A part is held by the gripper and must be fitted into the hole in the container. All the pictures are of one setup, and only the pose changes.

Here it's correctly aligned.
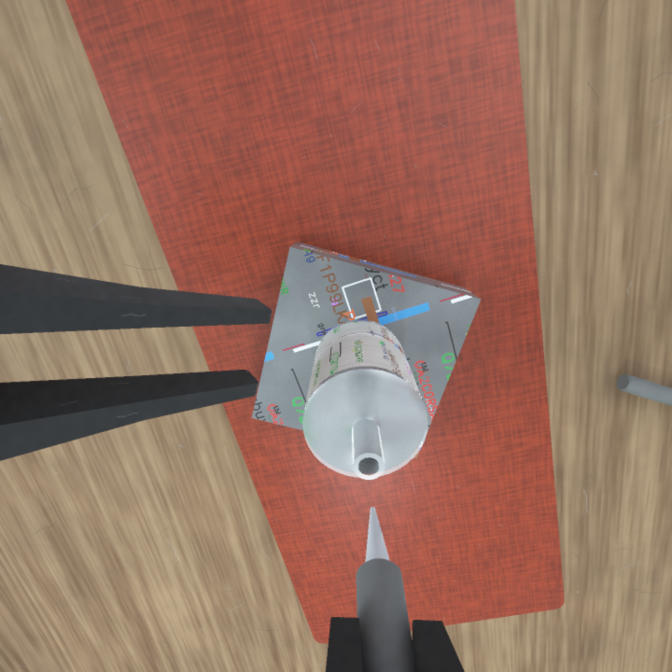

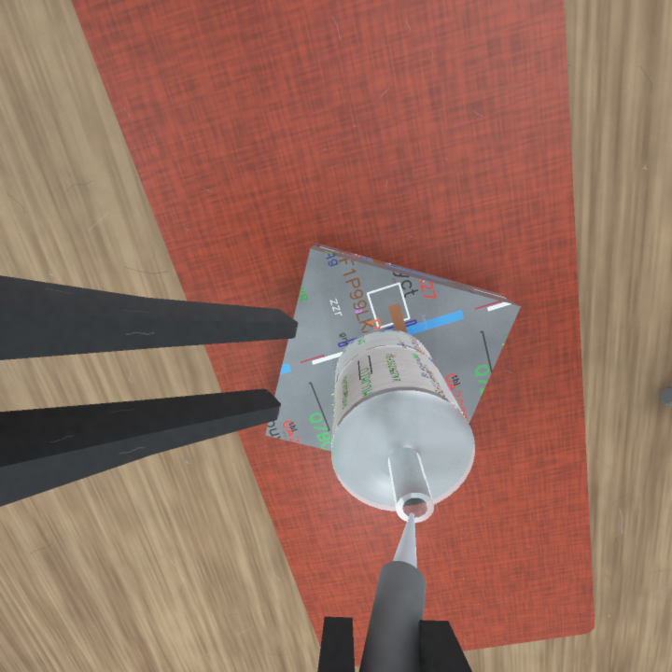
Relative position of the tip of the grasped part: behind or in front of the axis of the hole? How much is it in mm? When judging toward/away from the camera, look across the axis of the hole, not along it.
Behind, 2.0 mm
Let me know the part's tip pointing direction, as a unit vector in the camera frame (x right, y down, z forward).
[0.29, -0.29, 0.91]

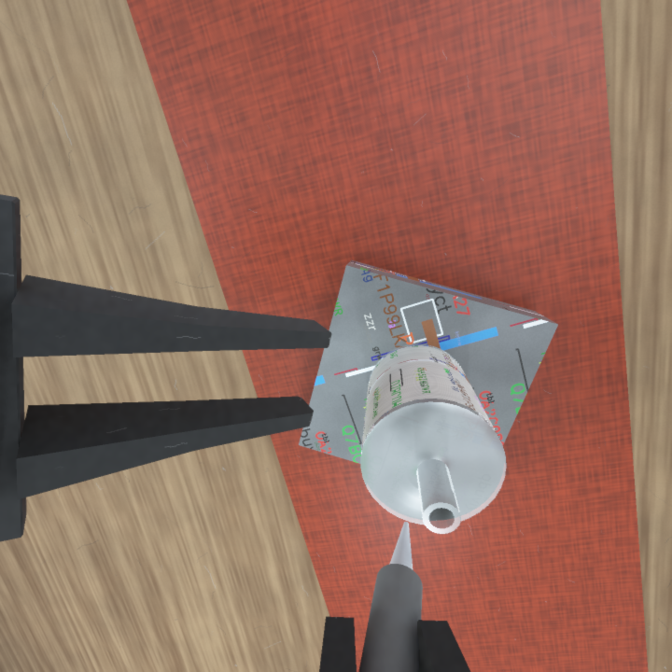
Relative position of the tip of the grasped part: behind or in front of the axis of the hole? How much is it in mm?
Behind, 0.2 mm
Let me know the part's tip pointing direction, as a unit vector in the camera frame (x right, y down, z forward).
[0.25, -0.20, 0.95]

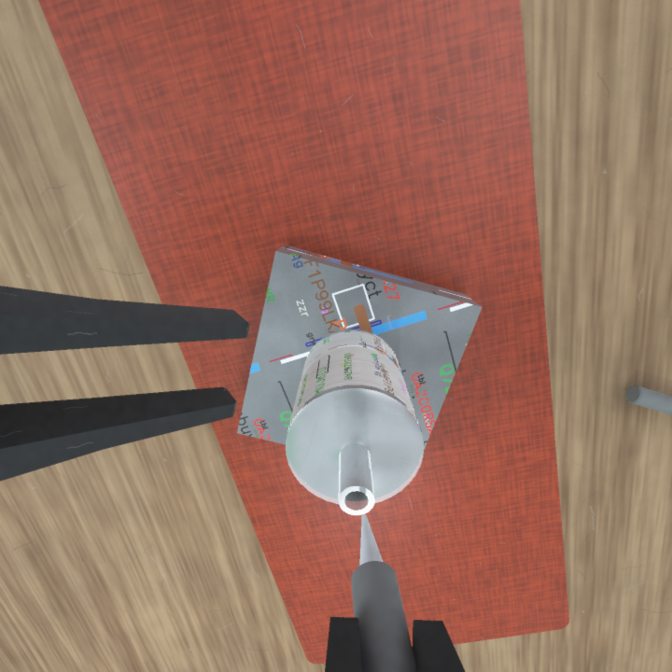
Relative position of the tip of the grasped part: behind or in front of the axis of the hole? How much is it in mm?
Behind, 3.1 mm
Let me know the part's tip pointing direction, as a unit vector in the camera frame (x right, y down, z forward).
[-0.04, -0.25, 0.97]

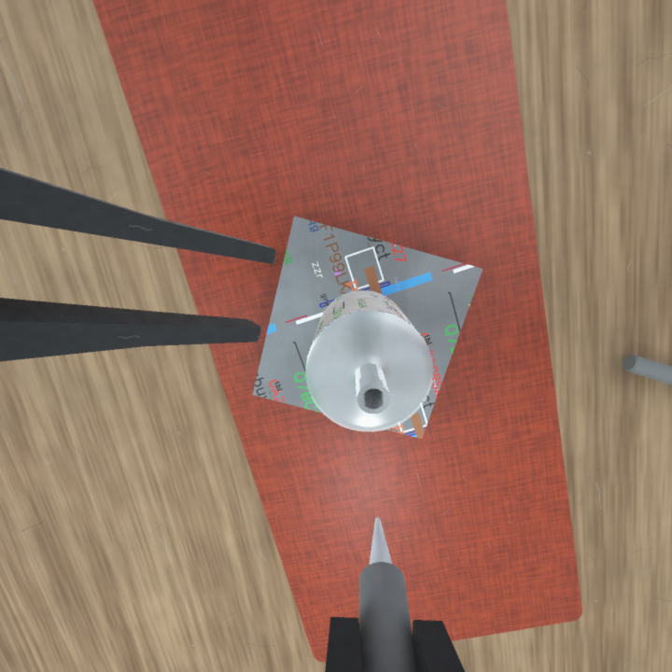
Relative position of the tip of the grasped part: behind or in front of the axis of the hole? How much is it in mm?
Behind, 34.3 mm
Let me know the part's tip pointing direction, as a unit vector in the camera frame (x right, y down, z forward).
[0.06, -0.22, 0.97]

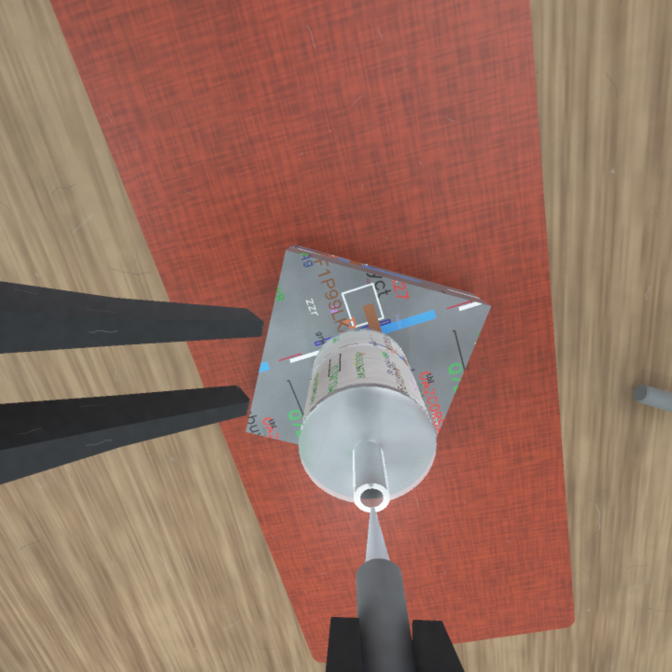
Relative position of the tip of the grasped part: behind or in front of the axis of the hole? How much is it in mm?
In front, 0.1 mm
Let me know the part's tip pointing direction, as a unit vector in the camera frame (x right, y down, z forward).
[0.02, -0.33, 0.95]

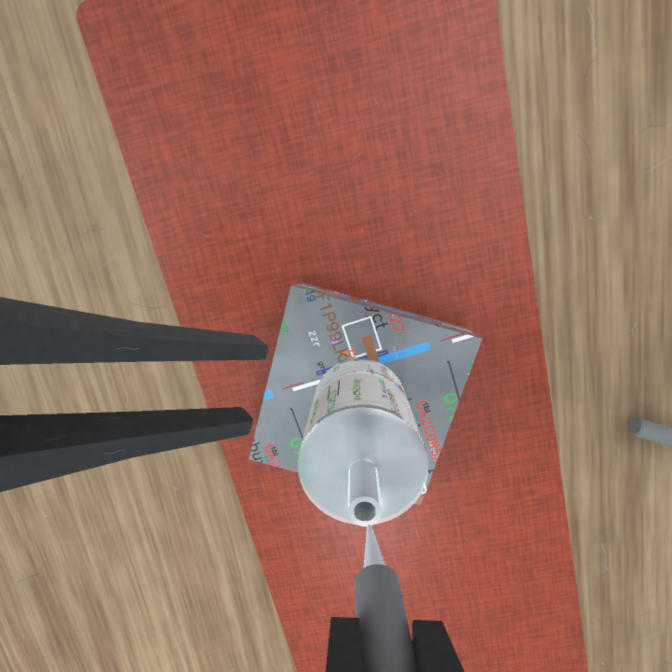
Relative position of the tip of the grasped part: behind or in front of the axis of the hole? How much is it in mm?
In front, 2.1 mm
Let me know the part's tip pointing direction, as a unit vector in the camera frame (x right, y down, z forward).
[0.00, -0.16, 0.99]

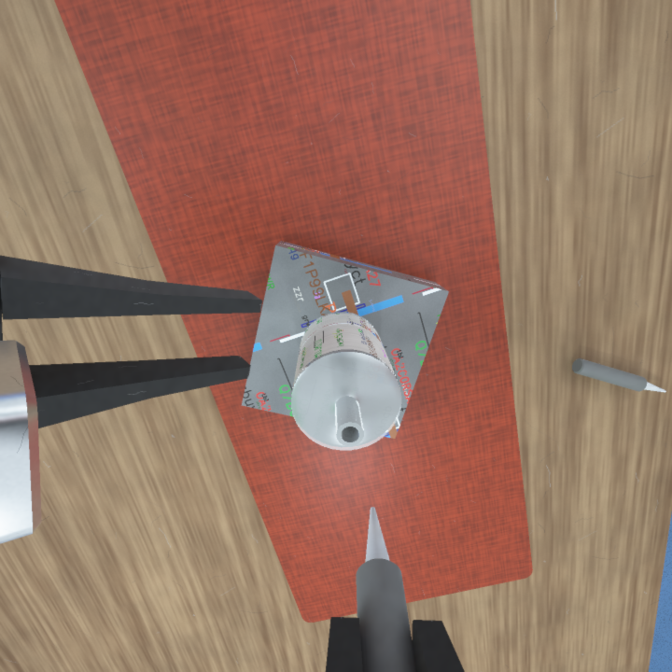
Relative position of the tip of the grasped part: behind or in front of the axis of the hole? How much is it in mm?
In front, 0.3 mm
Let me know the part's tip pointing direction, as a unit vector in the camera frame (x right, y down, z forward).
[0.02, -0.33, 0.95]
